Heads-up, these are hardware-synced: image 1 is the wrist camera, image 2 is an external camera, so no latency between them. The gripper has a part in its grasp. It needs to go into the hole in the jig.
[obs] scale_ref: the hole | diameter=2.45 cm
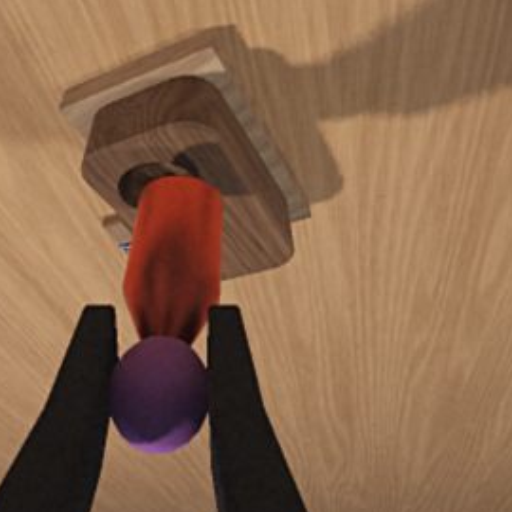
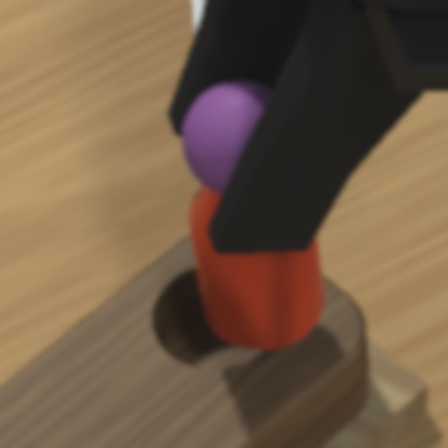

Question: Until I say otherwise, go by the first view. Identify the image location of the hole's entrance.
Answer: (158, 190)

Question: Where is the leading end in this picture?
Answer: (181, 202)

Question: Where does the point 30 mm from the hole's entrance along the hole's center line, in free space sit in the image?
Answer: (149, 283)

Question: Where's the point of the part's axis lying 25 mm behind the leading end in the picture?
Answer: (171, 288)

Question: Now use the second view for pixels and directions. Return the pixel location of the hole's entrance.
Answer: (215, 315)

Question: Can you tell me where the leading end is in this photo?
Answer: (264, 302)

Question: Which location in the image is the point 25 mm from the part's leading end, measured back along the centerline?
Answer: (251, 218)

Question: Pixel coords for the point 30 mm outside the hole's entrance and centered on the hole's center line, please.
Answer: (202, 223)

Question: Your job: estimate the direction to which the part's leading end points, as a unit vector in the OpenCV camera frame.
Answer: [0.08, 0.63, 0.77]

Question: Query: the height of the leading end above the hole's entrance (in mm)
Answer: 10.7

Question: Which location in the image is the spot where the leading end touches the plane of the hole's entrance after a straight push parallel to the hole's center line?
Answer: (268, 334)

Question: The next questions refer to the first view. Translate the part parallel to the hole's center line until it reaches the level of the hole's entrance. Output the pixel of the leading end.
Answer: (183, 172)

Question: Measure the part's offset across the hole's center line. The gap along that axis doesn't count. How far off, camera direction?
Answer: 8.9 mm too close to the camera.

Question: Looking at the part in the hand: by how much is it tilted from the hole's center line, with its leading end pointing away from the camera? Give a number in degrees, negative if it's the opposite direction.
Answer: -1

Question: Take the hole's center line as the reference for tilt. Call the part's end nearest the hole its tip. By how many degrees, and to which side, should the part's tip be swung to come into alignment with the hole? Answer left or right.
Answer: 3 degrees, left

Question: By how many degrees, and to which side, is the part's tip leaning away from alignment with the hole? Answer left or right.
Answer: 3 degrees, right

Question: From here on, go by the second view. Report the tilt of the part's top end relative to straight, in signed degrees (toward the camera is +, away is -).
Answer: -3°

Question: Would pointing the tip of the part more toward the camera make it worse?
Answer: Yes

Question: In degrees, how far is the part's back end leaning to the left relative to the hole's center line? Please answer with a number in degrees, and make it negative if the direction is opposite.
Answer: 1
